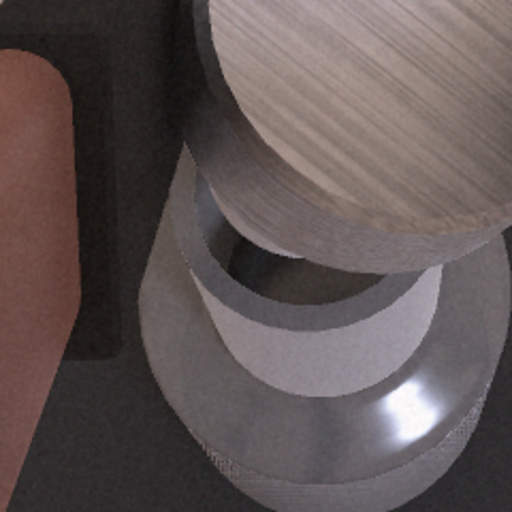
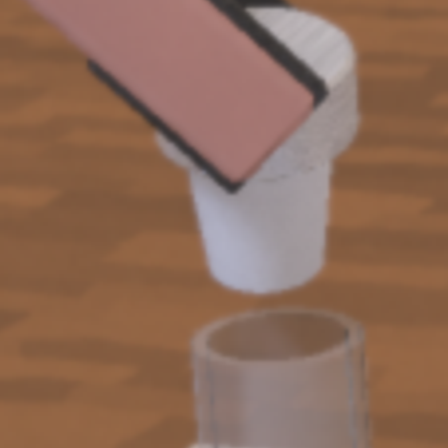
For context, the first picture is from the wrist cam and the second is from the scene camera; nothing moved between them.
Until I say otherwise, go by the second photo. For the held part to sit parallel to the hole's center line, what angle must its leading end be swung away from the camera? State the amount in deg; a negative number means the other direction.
-15
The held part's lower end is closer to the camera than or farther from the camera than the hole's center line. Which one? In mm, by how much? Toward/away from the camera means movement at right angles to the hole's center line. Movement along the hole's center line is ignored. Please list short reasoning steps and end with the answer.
The second photo: leading end at (266, 260), hole at (277, 336)
The first photo: leading end at (304, 158), hole at (311, 187)
Let g be the gap along the axis, d the offset away from the second photo's camera, and s the offset to the right in the second photo
s ≈ -1.0 mm
In the second photo it looks 13.0 mm out along the axis: 0.94 g + 0.33 d = 13.0
In the first photo it looks -0.2 mm across the axis (right is positive): -0.98 d + 0.22 s = -0.2
Solving: g = 13.8 mm, d = 0.0 mm
Final answer: 0.0 mm
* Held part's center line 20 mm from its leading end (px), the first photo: (353, 94)
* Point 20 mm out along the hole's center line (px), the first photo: (302, 128)
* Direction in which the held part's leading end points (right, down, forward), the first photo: [-0.28, 0.43, 0.86]
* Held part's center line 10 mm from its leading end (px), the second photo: (262, 211)
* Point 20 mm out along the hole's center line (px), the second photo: (269, 226)
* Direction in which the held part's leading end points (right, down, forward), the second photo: [0.06, 0.88, 0.47]
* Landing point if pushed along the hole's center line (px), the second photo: (271, 337)
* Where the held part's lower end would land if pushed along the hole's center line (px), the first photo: (310, 197)
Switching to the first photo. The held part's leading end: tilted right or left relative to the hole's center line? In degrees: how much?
14 degrees left
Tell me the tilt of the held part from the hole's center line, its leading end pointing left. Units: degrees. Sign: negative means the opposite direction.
14
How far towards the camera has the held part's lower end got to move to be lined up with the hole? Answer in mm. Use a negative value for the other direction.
-1.0
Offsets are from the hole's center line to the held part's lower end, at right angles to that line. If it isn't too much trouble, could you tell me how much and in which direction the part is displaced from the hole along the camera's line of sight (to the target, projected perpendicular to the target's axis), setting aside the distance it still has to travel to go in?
1.0 mm toward the camera
